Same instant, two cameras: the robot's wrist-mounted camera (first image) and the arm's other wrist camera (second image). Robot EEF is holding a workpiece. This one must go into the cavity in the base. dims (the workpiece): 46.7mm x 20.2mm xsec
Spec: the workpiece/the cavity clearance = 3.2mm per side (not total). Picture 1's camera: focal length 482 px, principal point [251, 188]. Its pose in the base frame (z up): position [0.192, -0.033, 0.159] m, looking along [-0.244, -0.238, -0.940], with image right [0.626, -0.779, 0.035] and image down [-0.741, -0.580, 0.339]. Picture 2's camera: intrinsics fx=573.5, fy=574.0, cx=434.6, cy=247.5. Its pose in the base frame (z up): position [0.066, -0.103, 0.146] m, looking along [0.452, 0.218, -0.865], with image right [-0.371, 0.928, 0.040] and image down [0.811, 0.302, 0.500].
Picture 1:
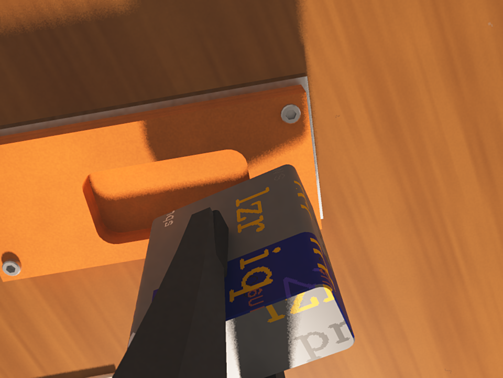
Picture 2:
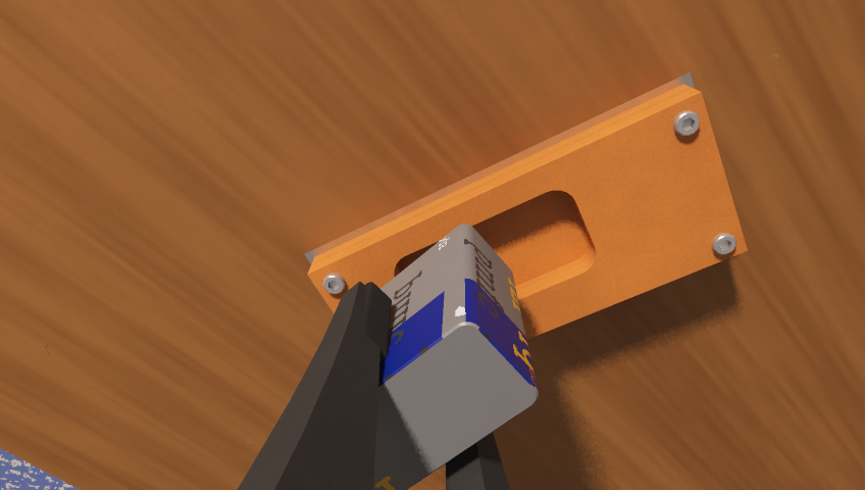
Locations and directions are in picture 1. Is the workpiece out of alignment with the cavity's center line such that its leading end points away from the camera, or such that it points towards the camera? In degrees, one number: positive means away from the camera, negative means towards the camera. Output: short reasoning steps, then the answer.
If it were straight, the workpiece would be seen about 28° from end-on
It's seen about 34° from end-on
Its tail end leans 34 - 28 = 6° away from the camera, so its leading end points towards the camera
Answer: -6

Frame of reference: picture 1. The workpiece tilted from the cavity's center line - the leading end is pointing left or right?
left

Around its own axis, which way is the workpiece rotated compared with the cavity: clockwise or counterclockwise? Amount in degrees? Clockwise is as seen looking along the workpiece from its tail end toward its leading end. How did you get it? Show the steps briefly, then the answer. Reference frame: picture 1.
Across its leading end, its midline runs from [166, 244] to [303, 188]
Matched to the cavity, that would run from [159, 229] to [307, 204]
So it's rolled about 15° counterclockwise
Answer: counterclockwise, 15 degrees
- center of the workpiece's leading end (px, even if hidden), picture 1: [233, 217]
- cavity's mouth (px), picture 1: [170, 198]
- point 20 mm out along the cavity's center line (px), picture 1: [162, 229]
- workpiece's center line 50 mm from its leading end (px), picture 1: [240, 345]
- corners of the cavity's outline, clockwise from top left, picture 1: [77, 175], [244, 146], [257, 220], [101, 246]
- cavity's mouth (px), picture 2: [494, 264]
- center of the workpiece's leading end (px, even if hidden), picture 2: [422, 302]
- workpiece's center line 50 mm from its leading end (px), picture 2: [405, 425]
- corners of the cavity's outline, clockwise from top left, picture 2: [386, 264], [567, 182], [602, 264], [429, 337]
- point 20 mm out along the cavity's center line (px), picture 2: [502, 302]
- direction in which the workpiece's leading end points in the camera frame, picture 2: [0.04, -0.35, 0.94]
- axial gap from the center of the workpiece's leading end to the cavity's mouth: 11.6 mm
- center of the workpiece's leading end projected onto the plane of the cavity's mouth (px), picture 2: [423, 280]
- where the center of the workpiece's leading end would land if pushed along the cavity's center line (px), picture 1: [232, 200]
